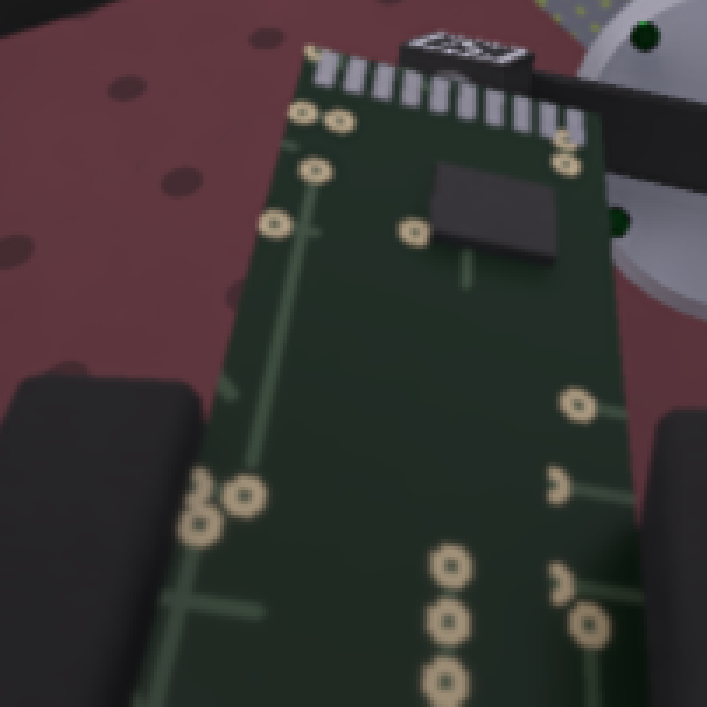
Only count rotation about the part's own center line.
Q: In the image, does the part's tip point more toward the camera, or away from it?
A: Away

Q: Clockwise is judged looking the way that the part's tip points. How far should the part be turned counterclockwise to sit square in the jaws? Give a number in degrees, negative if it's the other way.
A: 14
